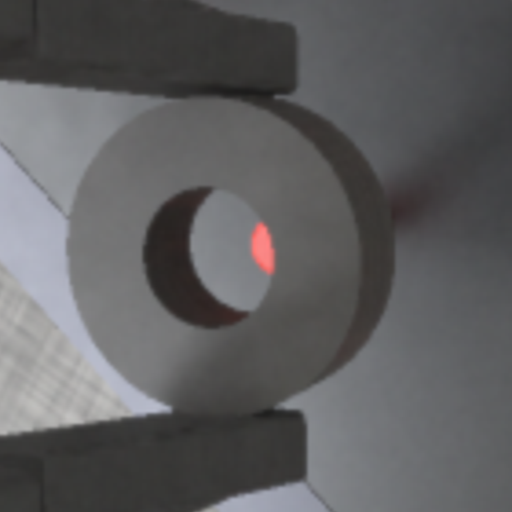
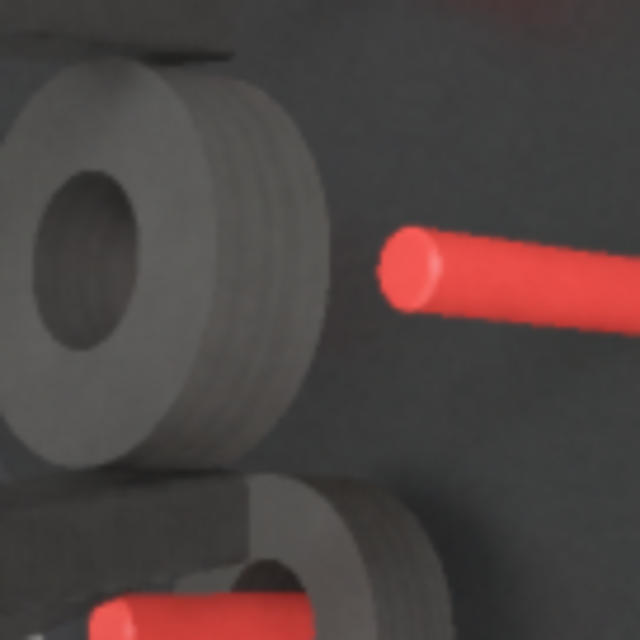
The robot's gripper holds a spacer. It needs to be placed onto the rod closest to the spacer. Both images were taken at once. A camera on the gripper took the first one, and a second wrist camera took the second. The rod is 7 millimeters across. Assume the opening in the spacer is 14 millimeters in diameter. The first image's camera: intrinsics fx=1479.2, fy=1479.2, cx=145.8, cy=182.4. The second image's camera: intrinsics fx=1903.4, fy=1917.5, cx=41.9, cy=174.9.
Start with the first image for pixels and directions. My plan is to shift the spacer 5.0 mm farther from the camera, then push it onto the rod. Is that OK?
Yes. It's already straight, so go ahead.
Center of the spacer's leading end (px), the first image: (250, 245)
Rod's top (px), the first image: (277, 246)
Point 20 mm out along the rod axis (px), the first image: (207, 266)
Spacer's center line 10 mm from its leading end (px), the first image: (212, 256)
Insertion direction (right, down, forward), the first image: [0.45, -0.07, 0.89]
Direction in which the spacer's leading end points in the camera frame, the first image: [0.45, -0.07, 0.89]
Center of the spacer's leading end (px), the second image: (195, 272)
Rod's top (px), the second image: (404, 268)
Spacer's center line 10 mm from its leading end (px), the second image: (97, 261)
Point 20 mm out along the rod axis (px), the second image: (224, 246)
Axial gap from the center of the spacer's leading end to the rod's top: 18.9 mm
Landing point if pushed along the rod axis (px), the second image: (364, 291)
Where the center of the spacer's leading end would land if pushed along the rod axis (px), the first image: (313, 228)
